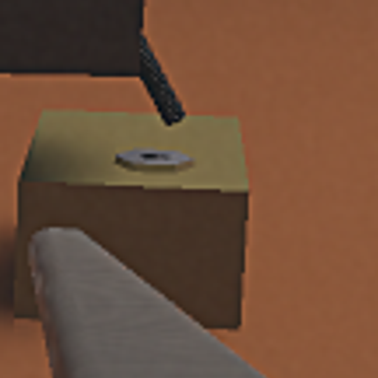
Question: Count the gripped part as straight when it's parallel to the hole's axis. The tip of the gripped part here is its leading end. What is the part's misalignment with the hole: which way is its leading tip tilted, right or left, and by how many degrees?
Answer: Right, 29 degrees
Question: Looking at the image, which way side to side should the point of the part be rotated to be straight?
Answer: Left
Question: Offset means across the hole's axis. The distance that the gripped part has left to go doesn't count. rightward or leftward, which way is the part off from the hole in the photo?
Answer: rightward
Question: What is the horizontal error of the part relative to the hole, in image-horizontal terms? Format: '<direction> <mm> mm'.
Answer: right 2.3 mm
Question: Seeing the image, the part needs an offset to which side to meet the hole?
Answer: The left
